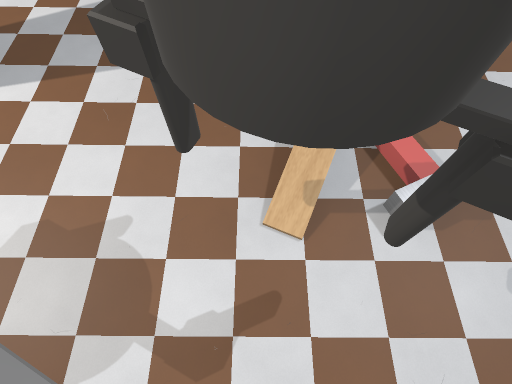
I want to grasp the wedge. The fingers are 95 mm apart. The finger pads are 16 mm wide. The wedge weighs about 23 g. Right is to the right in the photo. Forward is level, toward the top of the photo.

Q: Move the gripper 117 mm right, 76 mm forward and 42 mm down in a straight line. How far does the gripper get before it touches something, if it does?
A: All the way
